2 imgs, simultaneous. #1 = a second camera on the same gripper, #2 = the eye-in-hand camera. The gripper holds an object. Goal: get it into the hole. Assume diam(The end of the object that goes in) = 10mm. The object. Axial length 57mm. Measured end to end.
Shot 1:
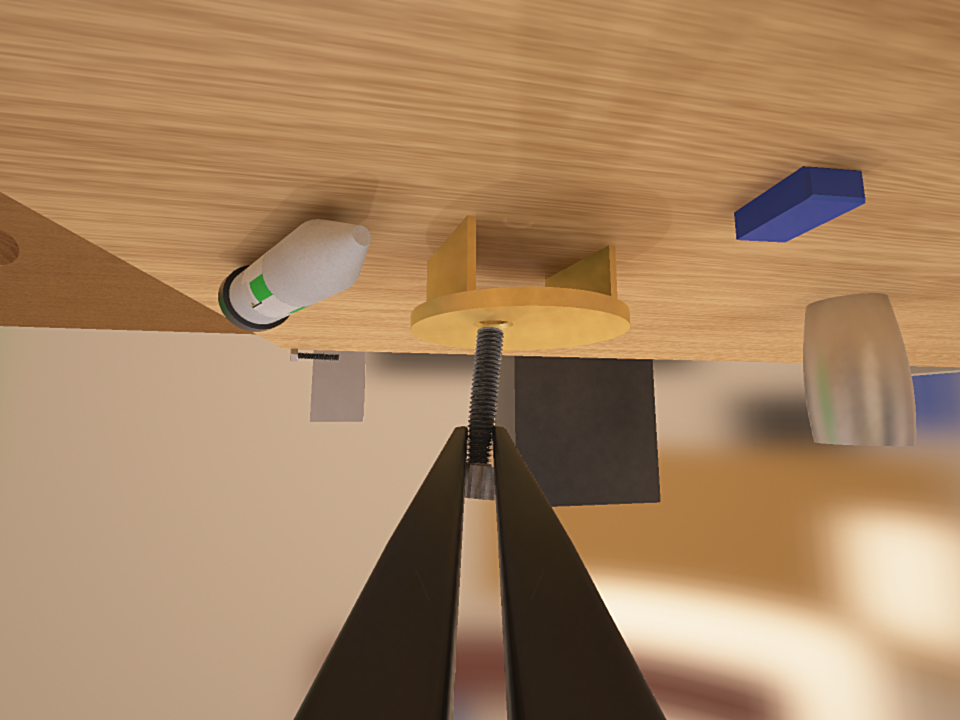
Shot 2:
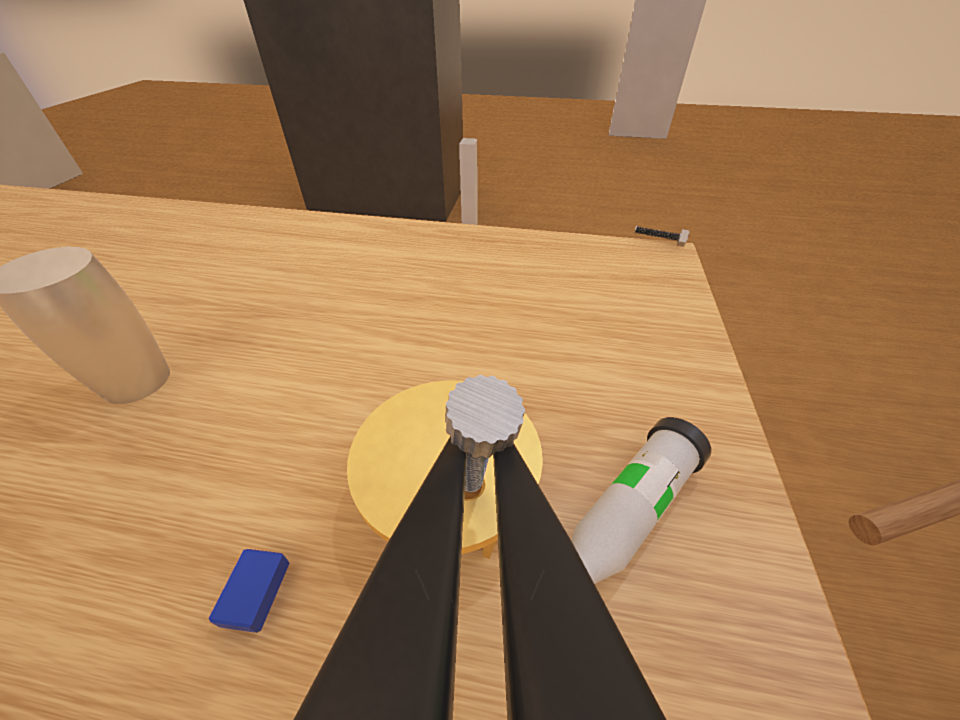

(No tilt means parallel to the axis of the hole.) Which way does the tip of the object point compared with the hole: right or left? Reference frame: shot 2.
Left
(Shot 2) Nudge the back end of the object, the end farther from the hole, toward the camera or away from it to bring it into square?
Away from it
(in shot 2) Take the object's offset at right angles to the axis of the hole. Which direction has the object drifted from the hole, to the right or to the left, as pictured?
It has drifted to the right.
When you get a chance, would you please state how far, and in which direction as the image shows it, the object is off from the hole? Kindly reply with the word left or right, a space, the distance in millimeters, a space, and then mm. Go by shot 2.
right 1.1 mm
